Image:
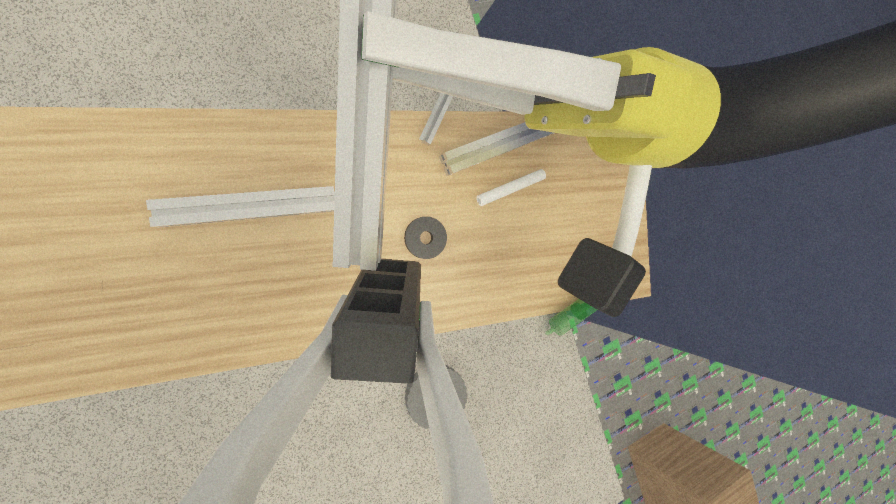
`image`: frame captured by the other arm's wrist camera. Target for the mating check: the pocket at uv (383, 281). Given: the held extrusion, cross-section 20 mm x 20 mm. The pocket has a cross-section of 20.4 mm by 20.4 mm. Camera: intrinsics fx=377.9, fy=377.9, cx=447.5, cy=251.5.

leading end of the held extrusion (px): (358, 262)
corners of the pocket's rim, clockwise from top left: (365, 272), (405, 276), (403, 290), (358, 287)
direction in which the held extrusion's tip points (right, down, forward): [-0.11, 0.96, 0.26]
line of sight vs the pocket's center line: 70°
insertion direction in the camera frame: [-0.11, 0.96, 0.26]
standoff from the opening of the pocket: 6 mm
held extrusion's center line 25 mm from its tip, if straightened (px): (360, 212)
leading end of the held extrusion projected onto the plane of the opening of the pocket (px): (357, 274)
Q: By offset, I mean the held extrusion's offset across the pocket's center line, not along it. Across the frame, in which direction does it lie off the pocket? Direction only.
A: left
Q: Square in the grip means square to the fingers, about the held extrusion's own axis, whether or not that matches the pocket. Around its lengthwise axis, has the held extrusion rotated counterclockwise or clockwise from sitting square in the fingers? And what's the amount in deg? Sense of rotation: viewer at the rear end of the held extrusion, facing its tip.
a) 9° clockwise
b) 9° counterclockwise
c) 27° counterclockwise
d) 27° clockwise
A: d
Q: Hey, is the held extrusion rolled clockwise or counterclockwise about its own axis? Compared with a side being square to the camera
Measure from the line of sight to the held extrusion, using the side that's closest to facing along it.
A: clockwise
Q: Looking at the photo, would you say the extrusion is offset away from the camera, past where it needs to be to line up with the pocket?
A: Yes
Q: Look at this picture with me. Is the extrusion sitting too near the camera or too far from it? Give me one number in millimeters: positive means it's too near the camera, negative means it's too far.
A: -8 mm
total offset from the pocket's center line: 15 mm
